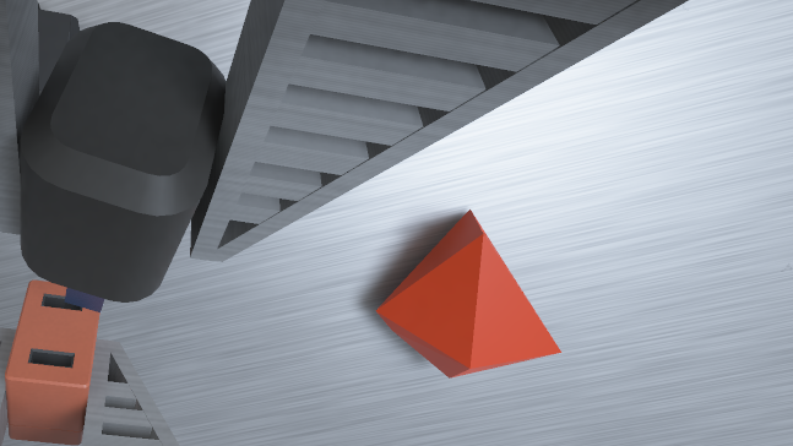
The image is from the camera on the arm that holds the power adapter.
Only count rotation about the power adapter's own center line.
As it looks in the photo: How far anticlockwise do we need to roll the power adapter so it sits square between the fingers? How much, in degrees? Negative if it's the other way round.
9
